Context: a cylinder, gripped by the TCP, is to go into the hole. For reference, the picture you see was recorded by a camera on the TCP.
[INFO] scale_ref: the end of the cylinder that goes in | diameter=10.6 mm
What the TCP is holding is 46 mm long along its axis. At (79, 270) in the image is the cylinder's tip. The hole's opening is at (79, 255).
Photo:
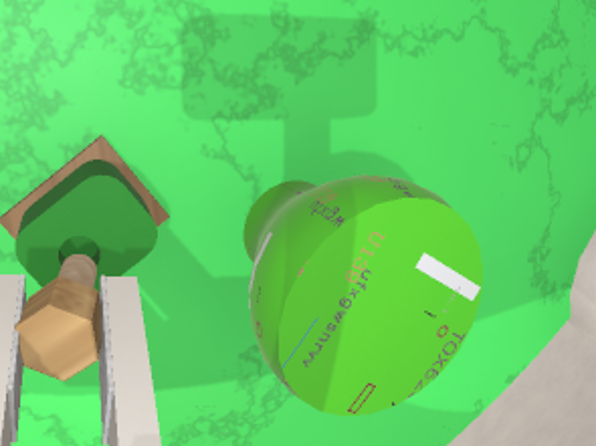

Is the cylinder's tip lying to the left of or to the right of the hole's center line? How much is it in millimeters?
left, 0.3 mm
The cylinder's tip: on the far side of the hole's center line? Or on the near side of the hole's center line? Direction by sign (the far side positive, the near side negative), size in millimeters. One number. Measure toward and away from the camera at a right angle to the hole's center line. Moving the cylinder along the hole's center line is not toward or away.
3.4
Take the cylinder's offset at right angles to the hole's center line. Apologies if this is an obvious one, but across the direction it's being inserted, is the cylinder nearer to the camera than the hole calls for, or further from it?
further
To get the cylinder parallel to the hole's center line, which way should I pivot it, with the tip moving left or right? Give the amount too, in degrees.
left, 7°
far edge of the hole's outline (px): (80, 274)
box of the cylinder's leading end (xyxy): [61, 253, 97, 286]
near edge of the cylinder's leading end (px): (78, 253)
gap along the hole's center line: 3.7 mm
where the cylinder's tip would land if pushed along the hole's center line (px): (79, 265)
